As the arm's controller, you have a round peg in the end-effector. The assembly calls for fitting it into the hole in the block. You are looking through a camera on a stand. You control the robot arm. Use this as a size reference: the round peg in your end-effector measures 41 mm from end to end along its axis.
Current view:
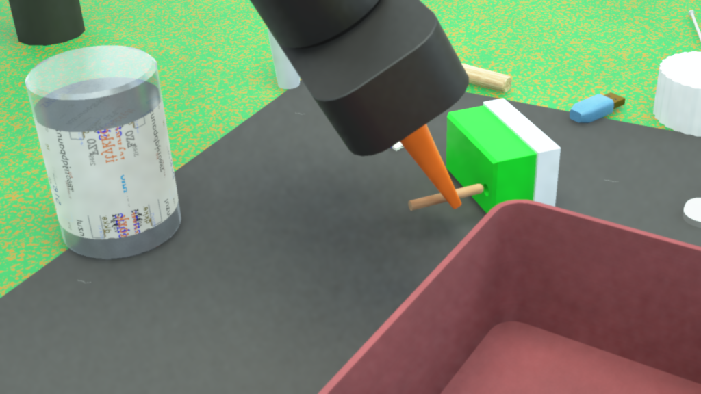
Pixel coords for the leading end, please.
(482, 187)
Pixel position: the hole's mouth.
(486, 189)
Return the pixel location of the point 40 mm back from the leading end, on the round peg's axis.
(411, 205)
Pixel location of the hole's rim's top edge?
(484, 183)
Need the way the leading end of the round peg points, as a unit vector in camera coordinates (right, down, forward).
[0.93, -0.22, 0.29]
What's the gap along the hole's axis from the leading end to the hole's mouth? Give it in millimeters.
2.9 mm
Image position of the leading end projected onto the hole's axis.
(480, 190)
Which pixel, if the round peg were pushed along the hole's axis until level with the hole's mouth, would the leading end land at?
(488, 186)
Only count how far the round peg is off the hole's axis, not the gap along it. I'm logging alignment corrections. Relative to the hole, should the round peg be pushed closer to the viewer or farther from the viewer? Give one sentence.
It should be pushed farther from the viewer.
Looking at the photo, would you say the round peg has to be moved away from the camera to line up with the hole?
Yes
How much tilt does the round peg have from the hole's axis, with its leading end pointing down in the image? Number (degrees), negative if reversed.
-2
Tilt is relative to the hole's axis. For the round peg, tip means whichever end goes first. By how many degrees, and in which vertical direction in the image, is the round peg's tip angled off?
2° up
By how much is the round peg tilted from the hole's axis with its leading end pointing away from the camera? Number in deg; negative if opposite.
2
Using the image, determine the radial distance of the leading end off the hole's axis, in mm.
3.7 mm
